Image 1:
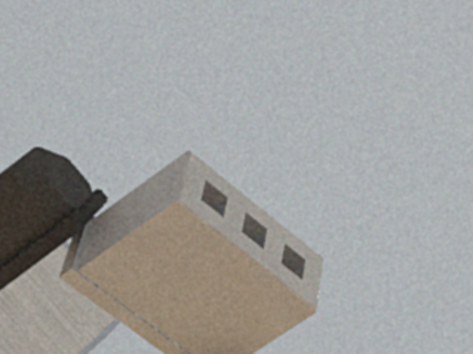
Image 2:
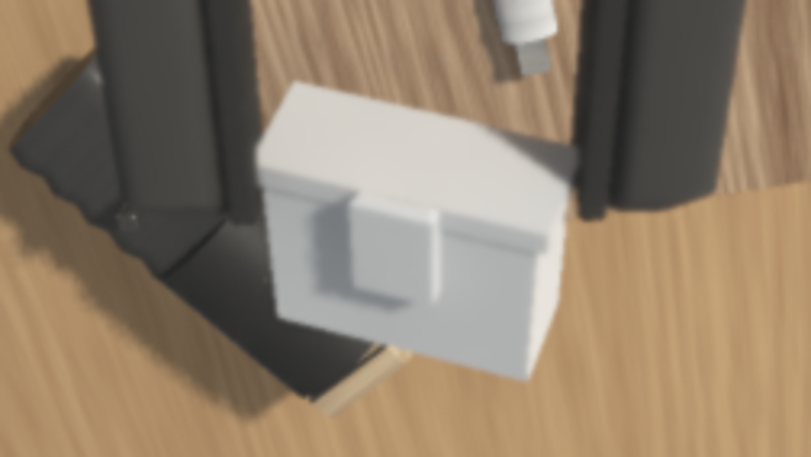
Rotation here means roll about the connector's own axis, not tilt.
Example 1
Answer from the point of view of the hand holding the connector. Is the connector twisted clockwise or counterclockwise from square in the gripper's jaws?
clockwise

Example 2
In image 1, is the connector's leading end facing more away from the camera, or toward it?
toward

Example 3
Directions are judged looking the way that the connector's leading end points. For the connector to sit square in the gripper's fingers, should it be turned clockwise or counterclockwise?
counterclockwise
